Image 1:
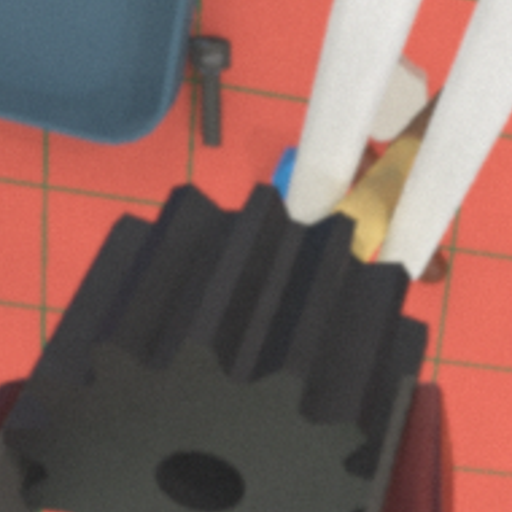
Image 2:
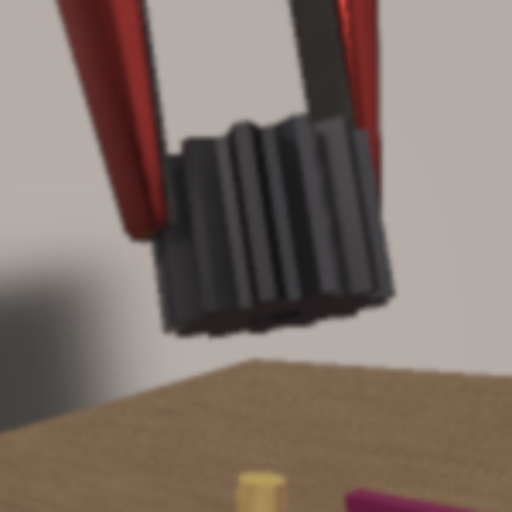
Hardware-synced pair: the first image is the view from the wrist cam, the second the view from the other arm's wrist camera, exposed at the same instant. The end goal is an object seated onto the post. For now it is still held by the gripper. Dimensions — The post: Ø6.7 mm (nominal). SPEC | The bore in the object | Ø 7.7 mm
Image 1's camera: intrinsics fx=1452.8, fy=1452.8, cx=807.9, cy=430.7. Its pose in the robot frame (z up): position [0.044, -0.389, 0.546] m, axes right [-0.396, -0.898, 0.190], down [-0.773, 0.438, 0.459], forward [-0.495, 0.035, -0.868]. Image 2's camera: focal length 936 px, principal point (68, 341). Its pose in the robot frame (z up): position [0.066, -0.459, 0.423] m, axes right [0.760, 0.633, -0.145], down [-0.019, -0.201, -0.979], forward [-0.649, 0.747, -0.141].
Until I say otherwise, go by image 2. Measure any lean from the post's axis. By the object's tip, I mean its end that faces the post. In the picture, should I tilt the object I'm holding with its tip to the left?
Yes
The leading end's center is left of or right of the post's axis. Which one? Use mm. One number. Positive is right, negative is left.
1.2
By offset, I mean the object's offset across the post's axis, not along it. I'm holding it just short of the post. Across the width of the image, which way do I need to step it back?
To the left.
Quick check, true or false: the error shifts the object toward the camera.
False
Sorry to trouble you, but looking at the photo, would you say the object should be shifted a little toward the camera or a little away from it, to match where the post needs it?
toward
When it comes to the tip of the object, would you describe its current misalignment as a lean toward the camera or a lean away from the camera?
Toward
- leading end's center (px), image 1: (264, 317)
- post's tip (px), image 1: (335, 252)
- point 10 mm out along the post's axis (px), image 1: (314, 278)
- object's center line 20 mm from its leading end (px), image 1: (211, 453)
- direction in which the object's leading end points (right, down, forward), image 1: [-0.04, -0.67, 0.74]
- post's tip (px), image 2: (261, 478)
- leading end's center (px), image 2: (276, 317)
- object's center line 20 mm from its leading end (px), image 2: (256, 183)
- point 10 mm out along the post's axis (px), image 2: (264, 412)
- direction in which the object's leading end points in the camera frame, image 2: [0.12, 0.98, -0.15]
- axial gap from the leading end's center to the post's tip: 23.8 mm
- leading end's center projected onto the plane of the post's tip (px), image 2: (270, 478)
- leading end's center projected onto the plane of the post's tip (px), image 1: (323, 250)
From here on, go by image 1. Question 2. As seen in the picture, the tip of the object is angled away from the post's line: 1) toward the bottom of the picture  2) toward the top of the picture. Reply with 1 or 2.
2
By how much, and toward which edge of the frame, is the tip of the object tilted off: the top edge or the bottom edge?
19° toward the top edge
